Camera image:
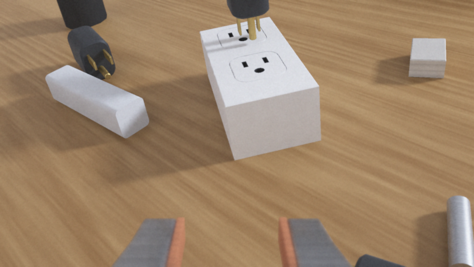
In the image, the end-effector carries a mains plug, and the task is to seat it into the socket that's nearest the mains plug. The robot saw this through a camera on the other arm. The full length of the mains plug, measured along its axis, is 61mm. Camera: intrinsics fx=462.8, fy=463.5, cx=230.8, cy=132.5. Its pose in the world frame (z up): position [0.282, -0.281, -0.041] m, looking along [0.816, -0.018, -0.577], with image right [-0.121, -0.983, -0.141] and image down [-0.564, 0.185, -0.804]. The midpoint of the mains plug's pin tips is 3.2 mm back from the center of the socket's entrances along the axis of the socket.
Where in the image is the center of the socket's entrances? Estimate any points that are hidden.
(241, 35)
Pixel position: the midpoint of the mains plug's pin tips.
(251, 35)
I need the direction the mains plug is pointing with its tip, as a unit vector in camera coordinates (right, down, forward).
[0.13, 0.78, 0.61]
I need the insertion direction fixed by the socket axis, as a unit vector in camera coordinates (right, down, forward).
[0.14, 0.80, 0.58]
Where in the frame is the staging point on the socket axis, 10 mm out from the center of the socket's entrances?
(239, 21)
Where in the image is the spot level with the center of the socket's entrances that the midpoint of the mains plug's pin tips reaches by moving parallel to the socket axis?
(251, 39)
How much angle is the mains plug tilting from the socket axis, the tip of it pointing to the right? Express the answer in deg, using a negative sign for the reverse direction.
0
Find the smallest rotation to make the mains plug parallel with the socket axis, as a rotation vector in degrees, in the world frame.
[0, 3, 0]
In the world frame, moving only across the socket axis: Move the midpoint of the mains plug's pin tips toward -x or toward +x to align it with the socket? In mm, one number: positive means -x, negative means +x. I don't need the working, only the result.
-8.7
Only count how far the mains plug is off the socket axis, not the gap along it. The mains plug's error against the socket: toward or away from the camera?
Toward
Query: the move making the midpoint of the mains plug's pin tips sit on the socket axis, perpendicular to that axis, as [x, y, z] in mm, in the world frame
[8.7, 5.7, 0.0]
